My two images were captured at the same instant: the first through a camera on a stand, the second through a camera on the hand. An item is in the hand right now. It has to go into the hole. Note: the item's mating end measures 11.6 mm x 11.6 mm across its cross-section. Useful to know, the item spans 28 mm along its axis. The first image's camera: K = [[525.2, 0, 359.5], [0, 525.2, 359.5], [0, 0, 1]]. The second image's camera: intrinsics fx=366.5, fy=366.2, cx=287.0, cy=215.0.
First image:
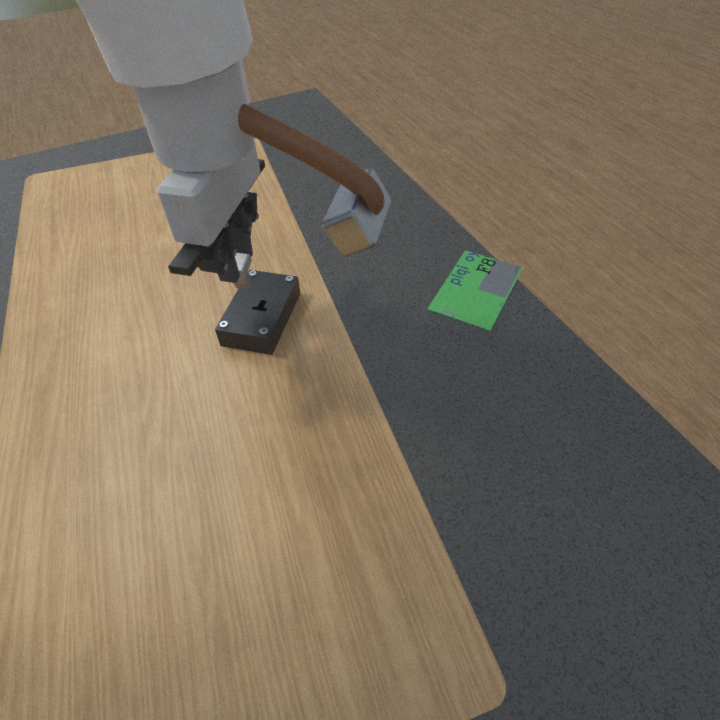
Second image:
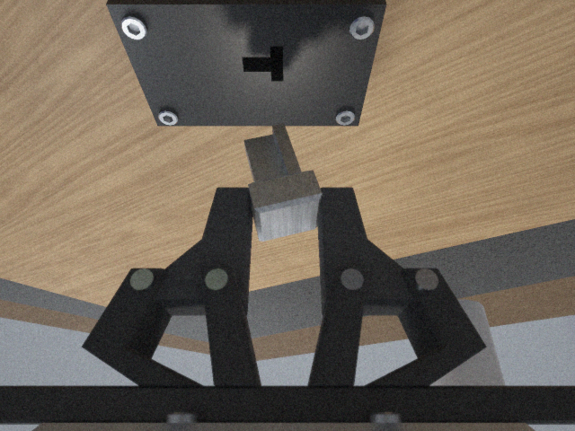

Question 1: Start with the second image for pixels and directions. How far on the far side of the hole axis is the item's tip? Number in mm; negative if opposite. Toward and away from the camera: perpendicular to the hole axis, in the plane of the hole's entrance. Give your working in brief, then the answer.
The second image: tip at (264, 140), hole at (262, 64)
The first image: tip at (245, 282), hole at (261, 305)
Let g be the gap along the axis, d the offset away from the second image's camera, and s the offset to the right in the second image
s ≈ 1.4 mm
In the second image it looks 20.1 mm out along the axis: 0.61 g + 0.8 d - 0.01 s = 20.1
In the first image it looks -7.7 mm across the axis (right is positive): -0.82 d - 0.57 s = -7.7
Solving: g = 21.9 mm, d = 8.4 mm
Final answer: +8.4
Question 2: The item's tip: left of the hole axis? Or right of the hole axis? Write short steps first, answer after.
Tip at (264, 140), hole at (262, 64)
Gap along the axis ≈ 22.2 mm
Pushed straight in, it lands at (266, 87)
Its miss has a component of 4.6 px right
Scale that way ≈ 3.28 px/mm
Offset = 4.6 / 3.28 = 1.4 mm
Final answer: Right
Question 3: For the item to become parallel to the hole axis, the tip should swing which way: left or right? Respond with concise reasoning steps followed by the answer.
Tip at (264, 140)
20 mm back along its center line: (281, 197)
If it were straight, that would be at (261, 199)
The difference has a component of 20.0 px right
At about 3.88 px/mm, that's 20.0 / 3.88 = 5.2 mm
Its rear end leans asin(5.2 / 20) = 15° that way, so its tip points left
Final answer: Right
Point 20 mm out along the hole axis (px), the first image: (256, 286)
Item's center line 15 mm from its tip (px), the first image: (239, 271)
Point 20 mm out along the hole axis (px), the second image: (260, 113)
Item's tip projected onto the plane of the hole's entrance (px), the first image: (251, 304)
